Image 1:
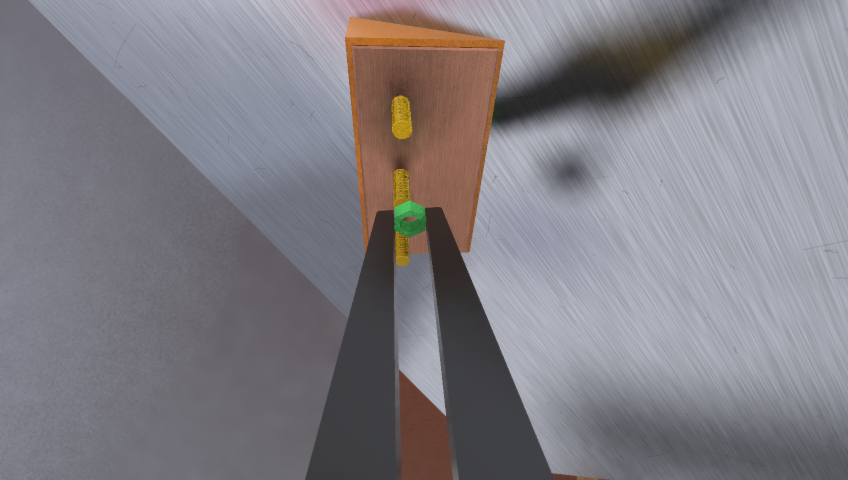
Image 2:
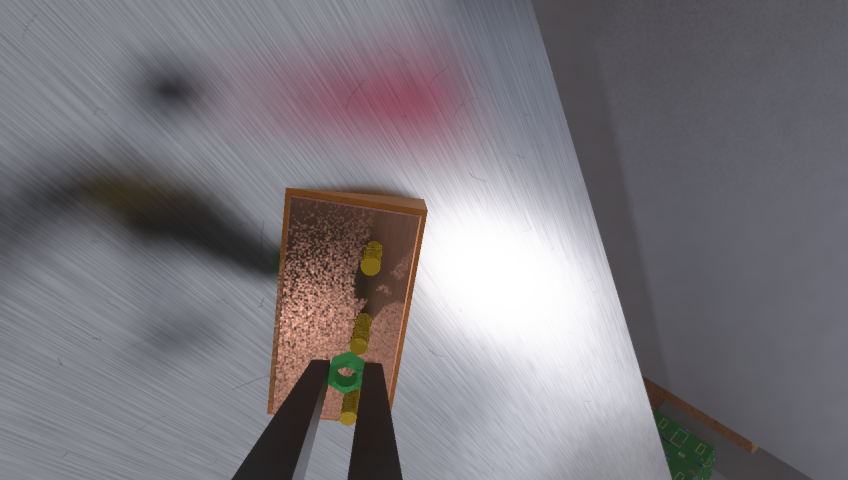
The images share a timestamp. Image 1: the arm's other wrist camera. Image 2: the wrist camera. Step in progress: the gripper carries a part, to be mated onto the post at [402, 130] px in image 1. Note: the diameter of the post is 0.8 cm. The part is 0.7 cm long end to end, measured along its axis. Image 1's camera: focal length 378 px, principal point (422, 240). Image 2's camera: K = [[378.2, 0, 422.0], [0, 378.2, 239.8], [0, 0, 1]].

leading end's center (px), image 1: (409, 214)
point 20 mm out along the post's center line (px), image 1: (403, 157)
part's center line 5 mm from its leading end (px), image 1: (410, 221)
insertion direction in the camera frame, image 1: [-0.07, -0.68, 0.73]
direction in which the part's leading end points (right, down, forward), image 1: [-0.07, -0.68, 0.73]
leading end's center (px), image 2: (347, 366)
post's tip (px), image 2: (347, 418)
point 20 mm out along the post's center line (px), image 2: (341, 455)
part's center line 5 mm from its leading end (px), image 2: (346, 374)
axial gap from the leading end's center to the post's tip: 10.2 mm
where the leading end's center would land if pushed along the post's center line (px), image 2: (350, 352)
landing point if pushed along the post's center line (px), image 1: (408, 199)

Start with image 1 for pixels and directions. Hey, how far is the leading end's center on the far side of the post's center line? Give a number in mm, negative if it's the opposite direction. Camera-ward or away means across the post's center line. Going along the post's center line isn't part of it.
33.3

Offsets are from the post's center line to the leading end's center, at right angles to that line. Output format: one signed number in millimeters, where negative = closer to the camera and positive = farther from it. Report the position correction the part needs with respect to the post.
-33.3
